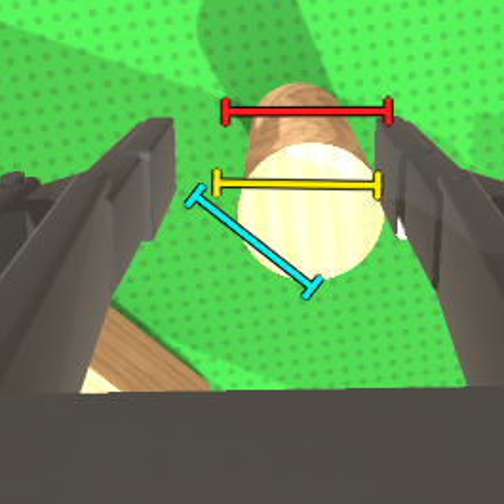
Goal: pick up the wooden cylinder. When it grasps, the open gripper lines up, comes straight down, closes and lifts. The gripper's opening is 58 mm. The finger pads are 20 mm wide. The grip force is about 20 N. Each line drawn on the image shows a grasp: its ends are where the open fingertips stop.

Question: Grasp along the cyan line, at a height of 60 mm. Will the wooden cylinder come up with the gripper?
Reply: No
